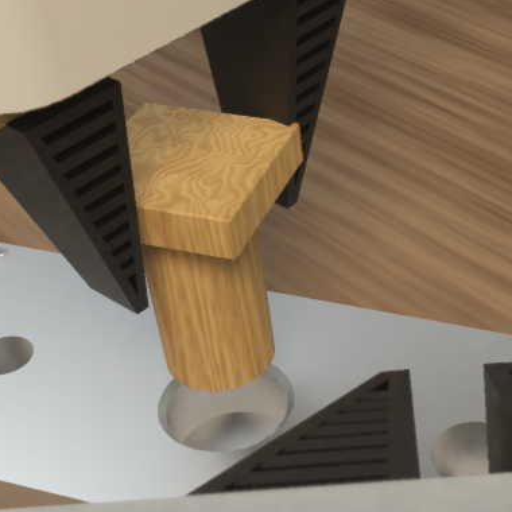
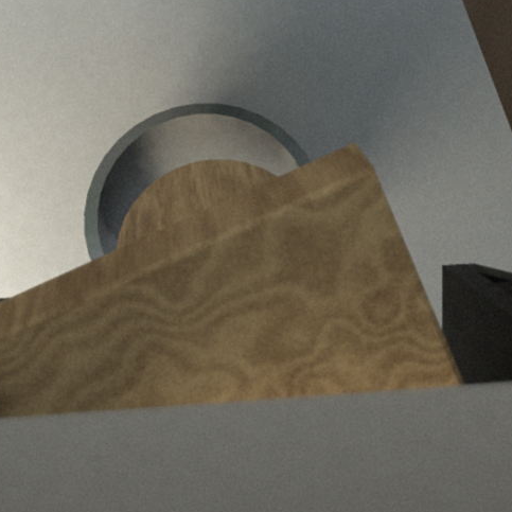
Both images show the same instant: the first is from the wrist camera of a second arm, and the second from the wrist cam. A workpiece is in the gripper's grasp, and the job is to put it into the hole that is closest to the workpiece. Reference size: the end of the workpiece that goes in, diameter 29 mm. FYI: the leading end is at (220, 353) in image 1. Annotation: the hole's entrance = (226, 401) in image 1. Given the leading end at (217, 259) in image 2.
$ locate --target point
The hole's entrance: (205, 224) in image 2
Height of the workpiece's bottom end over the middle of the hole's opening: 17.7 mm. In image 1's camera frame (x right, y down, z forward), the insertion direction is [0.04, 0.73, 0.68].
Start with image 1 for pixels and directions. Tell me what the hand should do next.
It's lined up and straight, so guide it straight in.
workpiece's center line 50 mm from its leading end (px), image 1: (190, 196)
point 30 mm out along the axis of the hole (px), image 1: (210, 319)
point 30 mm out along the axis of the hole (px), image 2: (214, 284)
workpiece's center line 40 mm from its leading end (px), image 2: (236, 366)
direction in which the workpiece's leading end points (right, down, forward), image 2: [0.00, -0.31, 0.95]
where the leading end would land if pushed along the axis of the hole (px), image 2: (211, 225)
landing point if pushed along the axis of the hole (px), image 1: (229, 400)
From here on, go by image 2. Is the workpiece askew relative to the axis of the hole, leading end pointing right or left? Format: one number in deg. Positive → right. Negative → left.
0
